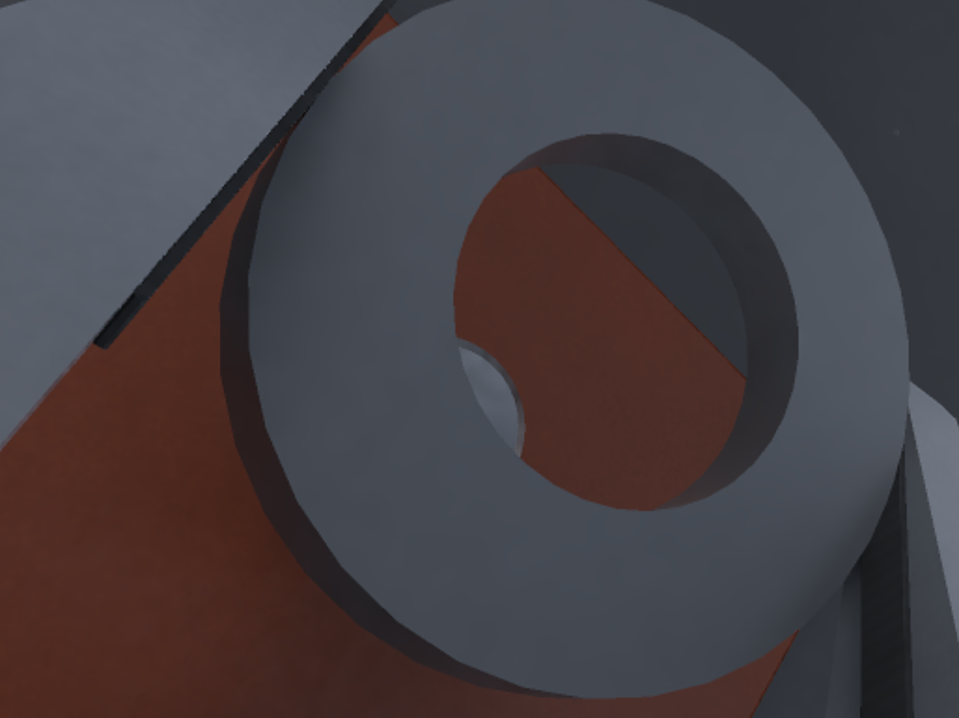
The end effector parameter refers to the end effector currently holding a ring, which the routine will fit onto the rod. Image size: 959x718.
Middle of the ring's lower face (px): (597,335)
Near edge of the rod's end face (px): (361,458)
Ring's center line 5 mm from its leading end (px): (632,320)
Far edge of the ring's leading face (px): (826,239)
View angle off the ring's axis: 30°
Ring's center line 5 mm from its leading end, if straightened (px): (632,320)
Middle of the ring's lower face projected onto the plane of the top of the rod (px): (454,398)
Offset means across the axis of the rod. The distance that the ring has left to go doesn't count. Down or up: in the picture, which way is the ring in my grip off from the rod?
up
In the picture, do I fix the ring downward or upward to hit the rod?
Fix it downward in the picture.
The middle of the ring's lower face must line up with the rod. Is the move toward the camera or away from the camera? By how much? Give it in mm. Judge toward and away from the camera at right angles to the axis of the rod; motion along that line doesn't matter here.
Toward, 2.0 mm
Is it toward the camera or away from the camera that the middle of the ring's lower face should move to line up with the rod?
Toward
